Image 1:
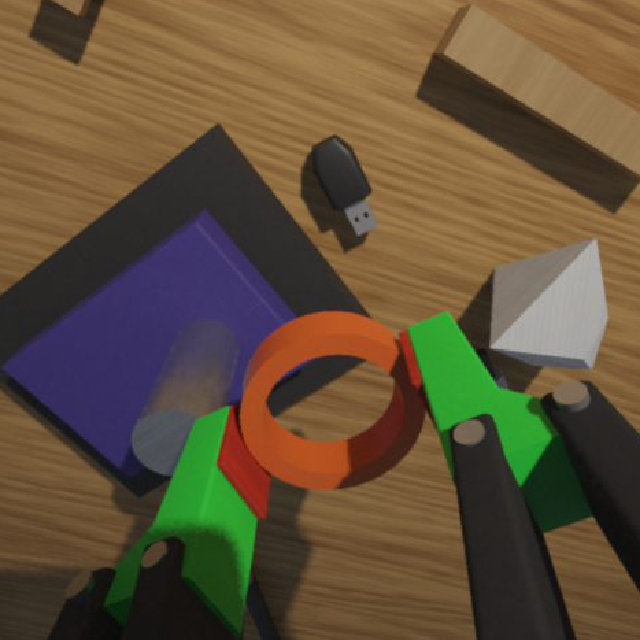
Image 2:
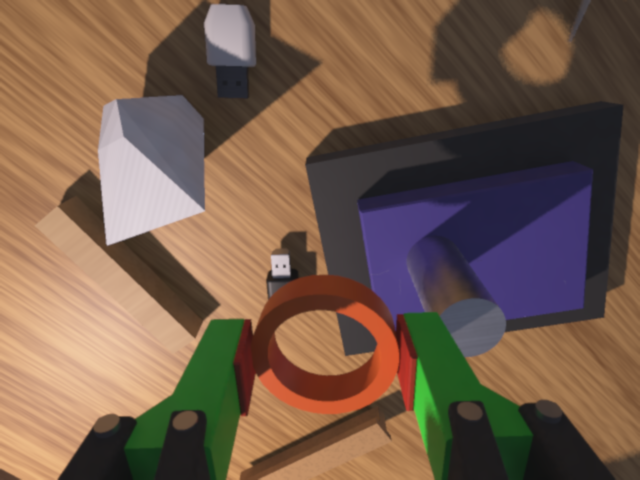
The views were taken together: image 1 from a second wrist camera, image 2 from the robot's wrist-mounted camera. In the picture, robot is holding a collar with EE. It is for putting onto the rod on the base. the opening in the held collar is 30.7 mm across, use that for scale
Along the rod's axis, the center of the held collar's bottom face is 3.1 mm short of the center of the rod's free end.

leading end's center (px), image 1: x=329, y=388
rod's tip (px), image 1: x=173, y=444
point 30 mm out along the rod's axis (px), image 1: x=137, y=548
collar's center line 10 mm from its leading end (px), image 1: x=333, y=414
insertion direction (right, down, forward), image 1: [-0.03, -0.39, 0.92]
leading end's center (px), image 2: x=326, y=334
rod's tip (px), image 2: x=470, y=328
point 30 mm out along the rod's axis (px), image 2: x=510, y=404
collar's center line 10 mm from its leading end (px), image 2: x=324, y=356
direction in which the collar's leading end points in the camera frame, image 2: [0.08, -0.40, 0.91]
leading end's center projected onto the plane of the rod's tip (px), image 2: x=326, y=328
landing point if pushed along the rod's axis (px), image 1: x=329, y=380
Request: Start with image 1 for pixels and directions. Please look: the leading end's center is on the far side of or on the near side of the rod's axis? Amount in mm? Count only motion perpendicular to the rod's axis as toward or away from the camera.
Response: near side, 25.3 mm
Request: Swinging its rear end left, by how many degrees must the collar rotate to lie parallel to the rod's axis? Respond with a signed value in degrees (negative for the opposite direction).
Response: +3
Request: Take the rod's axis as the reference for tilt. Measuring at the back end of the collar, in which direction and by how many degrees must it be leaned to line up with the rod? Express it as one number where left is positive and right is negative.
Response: +3°
